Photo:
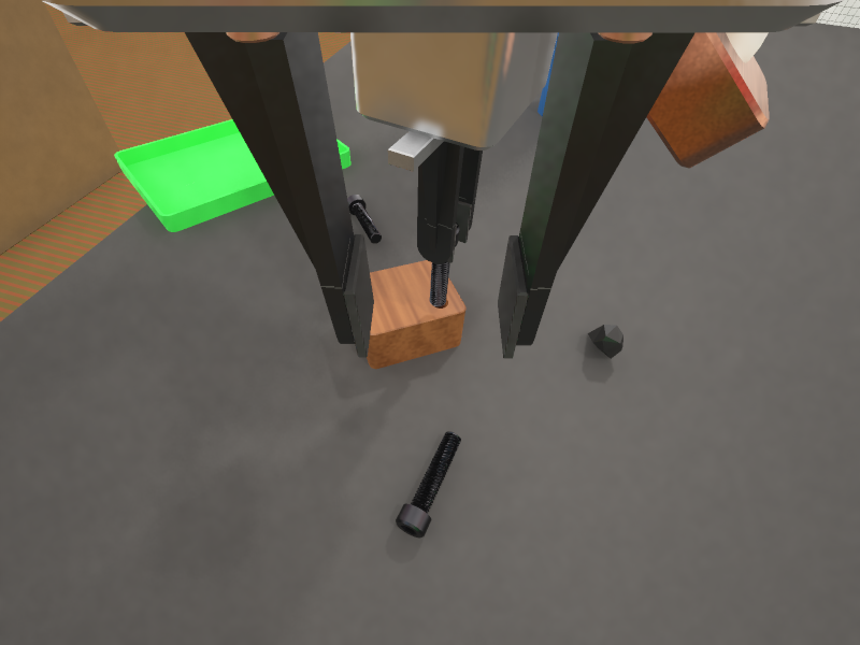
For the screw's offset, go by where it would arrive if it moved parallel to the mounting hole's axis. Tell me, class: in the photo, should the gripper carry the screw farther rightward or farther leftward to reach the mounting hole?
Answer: It should carry it farther rightward.
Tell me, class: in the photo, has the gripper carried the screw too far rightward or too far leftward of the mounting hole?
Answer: It has carried it too far leftward.
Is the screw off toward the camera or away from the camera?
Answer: toward the camera
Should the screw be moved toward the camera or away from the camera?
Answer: away from the camera
